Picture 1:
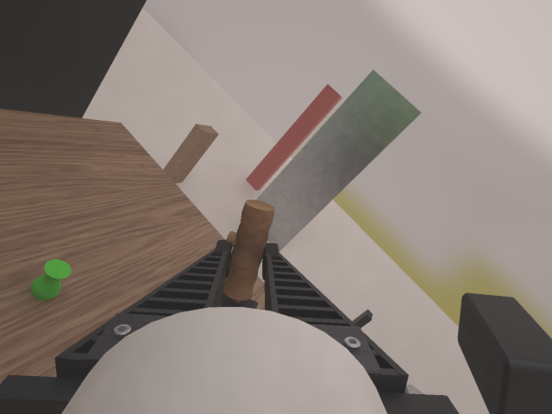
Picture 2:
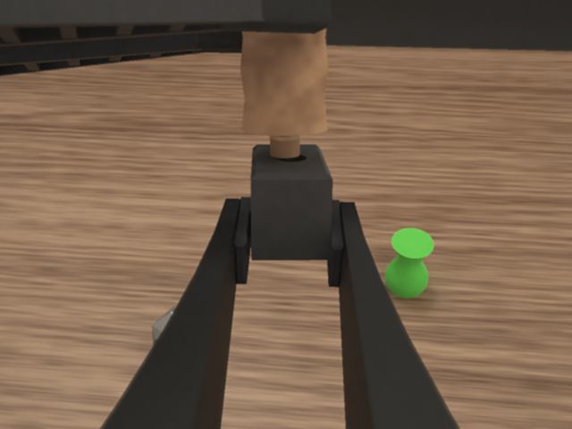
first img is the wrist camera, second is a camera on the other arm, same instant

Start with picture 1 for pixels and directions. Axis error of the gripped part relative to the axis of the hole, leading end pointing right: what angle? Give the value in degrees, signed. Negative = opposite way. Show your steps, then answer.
Leading end at (235, 299)
50 mm back along its center line: (258, 212)
If it were straight, that would be at (262, 213)
The difference has a component of 4.5 px left
At about 2.05 px/mm, that's 4.5 / 2.05 = 2.2 mm
Its back end leans asin(2.2 / 50) = 3° that way, so its leading end points right
Answer: 3

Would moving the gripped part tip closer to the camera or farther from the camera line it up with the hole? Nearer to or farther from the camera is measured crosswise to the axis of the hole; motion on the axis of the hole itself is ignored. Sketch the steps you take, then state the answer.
Picture 1: leading end at (235, 299), hole at (235, 299)
Picture 2: leading end at (284, 155), hole at (291, 157)
Let g be the gap along the axis, d the offset away from picture 1's camera, and s the offset to the right in picture 1
s ≈ 0.1 mm
In picture 1 it looks -0.2 mm out along the axis: 0.85 g + 0.53 d = -0.2
In picture 2 it looks -1.2 mm across the axis (right is positive): 0.97 d + 0.24 s = -1.2
Solving: g = 0.6 mm, d = -1.3 mm
Answer: farther
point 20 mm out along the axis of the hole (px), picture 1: (245, 266)
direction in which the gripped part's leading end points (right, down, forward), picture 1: [-0.25, 0.93, 0.28]
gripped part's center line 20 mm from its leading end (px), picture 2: (284, 45)
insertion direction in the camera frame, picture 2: [-0.01, 0.95, 0.32]
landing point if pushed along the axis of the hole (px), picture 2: (284, 158)
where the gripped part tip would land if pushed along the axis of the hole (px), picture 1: (235, 300)

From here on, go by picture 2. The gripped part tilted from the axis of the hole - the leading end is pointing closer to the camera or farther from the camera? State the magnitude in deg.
closer, 2°

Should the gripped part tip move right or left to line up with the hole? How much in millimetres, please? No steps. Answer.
right, 1.2 mm

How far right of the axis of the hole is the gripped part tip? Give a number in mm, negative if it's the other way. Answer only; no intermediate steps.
-1.2
